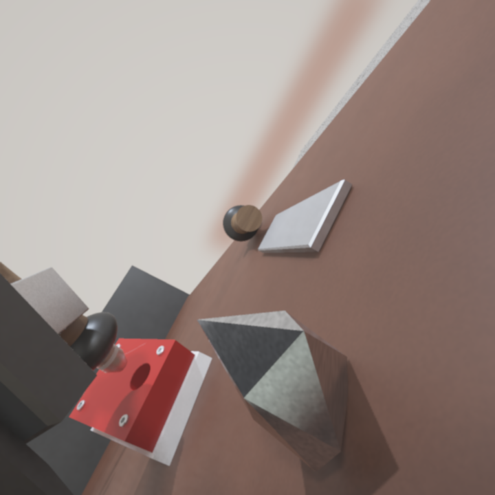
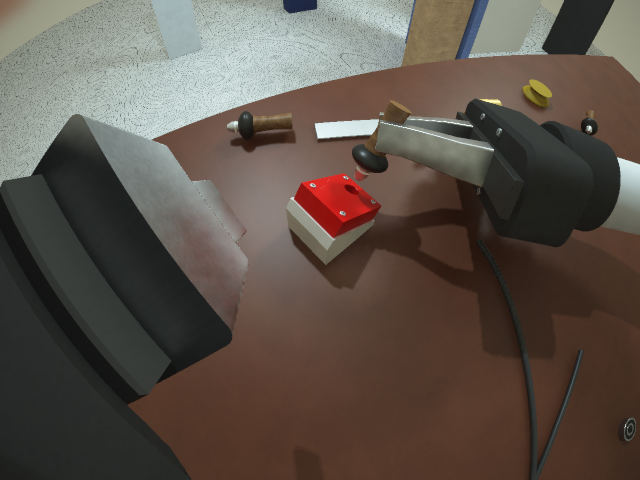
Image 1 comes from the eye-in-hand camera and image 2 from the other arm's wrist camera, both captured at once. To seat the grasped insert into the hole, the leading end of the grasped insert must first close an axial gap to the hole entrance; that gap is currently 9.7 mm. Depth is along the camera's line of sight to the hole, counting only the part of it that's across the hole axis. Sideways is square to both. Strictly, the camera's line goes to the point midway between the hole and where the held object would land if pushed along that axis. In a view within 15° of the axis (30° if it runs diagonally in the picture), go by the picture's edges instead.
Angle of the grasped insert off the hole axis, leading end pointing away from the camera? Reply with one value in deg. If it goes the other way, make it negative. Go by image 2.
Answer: 0
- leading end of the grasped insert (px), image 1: [122, 365]
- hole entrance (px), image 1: [139, 376]
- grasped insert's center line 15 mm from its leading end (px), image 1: [92, 348]
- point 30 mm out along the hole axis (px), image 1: [80, 341]
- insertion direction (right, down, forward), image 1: [0.54, 0.67, 0.50]
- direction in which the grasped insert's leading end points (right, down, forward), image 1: [0.54, 0.67, 0.50]
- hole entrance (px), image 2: [351, 189]
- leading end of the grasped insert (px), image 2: [358, 178]
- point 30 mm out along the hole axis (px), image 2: [372, 155]
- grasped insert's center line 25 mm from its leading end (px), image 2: [375, 149]
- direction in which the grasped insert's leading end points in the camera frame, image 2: [-0.40, 0.69, 0.60]
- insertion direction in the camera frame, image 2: [-0.40, 0.69, 0.60]
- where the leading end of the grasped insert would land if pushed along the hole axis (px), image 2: [351, 189]
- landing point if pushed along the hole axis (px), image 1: [139, 376]
